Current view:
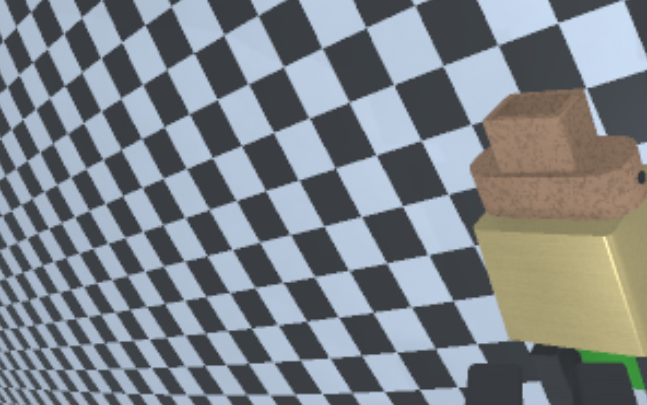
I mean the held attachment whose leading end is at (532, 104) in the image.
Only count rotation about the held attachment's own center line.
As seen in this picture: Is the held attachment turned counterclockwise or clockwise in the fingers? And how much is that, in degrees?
clockwise, 8.1°

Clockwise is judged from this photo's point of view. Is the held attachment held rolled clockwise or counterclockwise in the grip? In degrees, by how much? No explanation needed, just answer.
clockwise, 8.1°

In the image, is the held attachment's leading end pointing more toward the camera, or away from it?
toward
